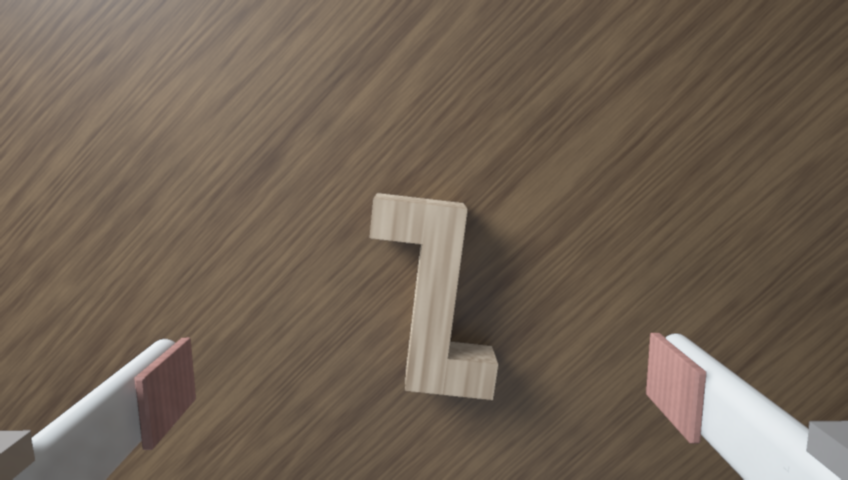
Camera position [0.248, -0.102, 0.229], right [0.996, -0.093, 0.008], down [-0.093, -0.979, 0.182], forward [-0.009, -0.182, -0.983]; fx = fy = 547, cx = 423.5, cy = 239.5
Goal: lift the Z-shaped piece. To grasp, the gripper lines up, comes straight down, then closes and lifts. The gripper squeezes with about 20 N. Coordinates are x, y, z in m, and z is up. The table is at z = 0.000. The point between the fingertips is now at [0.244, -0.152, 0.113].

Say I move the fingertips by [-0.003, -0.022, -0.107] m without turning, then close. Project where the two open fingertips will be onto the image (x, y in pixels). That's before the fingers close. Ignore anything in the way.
[298, 312] and [538, 310]

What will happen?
It's held firmly, and lifts cleanly.

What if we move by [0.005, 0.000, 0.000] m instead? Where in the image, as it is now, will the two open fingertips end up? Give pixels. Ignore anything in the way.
[217, 366] and [671, 361]
